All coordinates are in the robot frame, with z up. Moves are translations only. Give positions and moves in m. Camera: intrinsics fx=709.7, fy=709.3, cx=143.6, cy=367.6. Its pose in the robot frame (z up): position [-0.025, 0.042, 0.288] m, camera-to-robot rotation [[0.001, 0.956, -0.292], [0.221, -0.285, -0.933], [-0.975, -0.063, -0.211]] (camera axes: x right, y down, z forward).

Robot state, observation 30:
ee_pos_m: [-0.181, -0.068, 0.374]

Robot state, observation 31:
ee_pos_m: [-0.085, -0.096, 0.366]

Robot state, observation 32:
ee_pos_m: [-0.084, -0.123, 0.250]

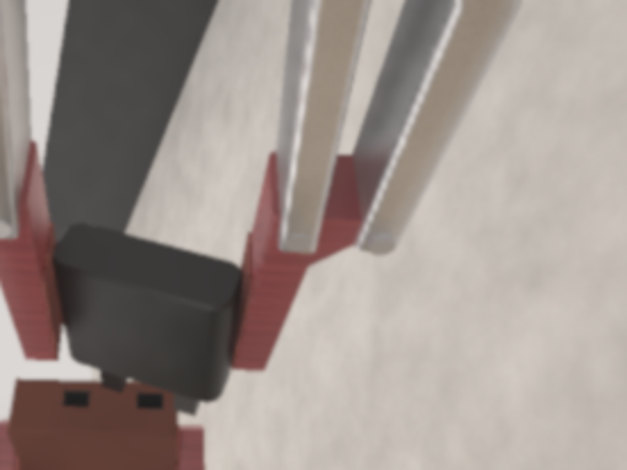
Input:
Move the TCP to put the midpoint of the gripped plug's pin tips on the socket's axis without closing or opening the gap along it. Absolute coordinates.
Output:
[-0.088, -0.127, 0.261]
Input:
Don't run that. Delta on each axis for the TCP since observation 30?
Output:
[0.097, -0.055, -0.124]
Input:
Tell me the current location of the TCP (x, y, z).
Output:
[-0.084, -0.123, 0.250]
